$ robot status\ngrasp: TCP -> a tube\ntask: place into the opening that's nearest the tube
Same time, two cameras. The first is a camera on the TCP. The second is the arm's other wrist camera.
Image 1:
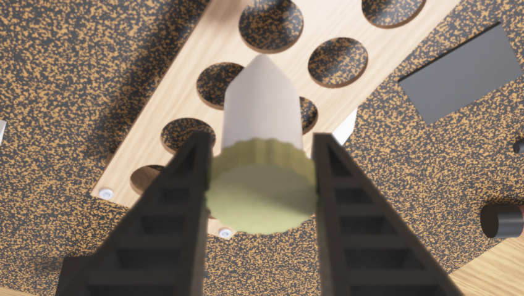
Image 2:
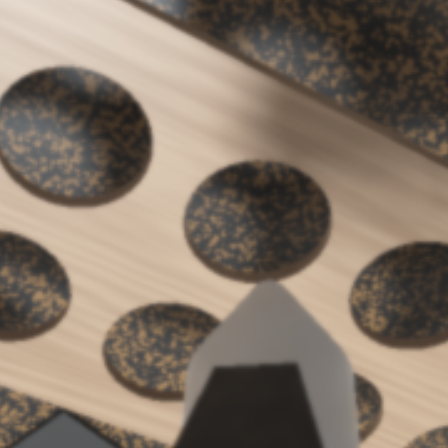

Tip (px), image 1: (261, 60)
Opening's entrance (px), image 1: (271, 26)
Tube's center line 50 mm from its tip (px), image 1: (261, 184)
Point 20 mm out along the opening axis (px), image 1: (277, 58)
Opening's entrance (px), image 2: (257, 224)
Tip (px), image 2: (269, 296)
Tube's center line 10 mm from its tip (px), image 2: (269, 342)
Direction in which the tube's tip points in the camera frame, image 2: [0.00, -0.71, 0.71]
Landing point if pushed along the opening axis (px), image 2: (263, 196)
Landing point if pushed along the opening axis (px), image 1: (256, 23)

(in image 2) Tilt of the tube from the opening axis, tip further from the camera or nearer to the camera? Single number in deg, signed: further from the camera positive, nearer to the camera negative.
5

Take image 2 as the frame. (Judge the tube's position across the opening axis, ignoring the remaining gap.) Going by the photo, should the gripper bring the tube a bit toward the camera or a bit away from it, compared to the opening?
A bit away from the camera, 5.1 mm.

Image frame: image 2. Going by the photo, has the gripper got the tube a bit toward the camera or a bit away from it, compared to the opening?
A bit toward the camera, 5.1 mm.

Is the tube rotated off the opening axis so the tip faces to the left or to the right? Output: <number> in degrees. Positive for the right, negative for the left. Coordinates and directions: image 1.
5

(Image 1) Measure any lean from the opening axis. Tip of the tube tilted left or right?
Right
